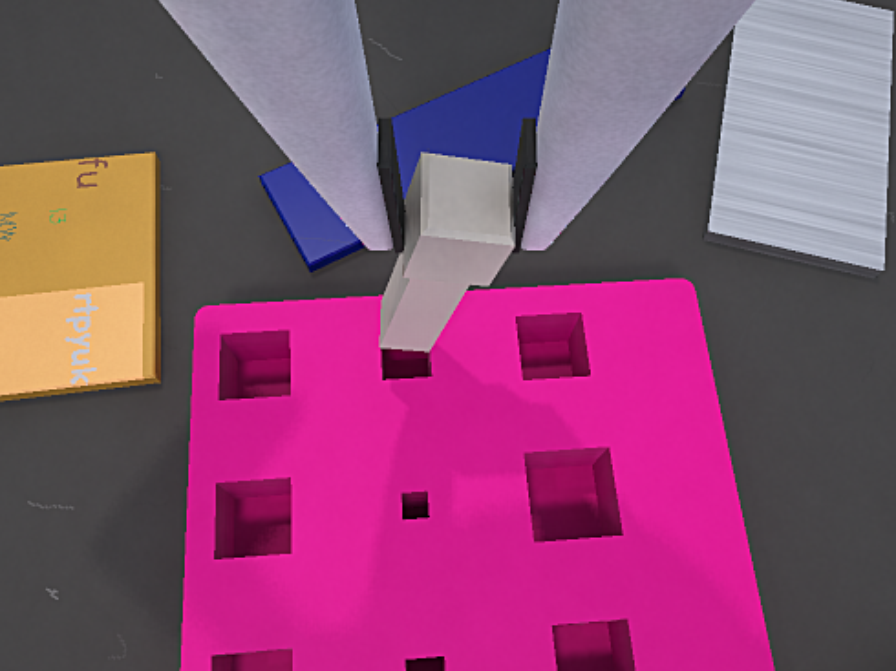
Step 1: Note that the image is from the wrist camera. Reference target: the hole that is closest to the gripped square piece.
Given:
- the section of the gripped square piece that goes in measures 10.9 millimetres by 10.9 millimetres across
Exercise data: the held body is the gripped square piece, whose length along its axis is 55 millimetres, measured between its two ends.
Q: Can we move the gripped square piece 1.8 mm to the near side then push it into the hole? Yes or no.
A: No. Swing the gripped square piece's top 11 degrees left, pivoting on its lower end. Turn it 5 degrees counterclockwise, as seen from its top. Then make that move, and push it straight in.

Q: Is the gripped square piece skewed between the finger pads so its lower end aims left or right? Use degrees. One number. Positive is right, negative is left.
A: -14

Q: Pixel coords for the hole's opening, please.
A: (405,354)

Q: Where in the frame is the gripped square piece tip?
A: (405,326)

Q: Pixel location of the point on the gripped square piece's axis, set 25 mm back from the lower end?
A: (429,277)

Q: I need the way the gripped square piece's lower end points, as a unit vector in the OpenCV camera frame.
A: [-0.24, 0.39, 0.89]

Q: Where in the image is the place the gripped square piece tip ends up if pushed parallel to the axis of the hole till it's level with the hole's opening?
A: (405,347)

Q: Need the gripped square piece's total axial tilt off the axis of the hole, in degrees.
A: 11 degrees
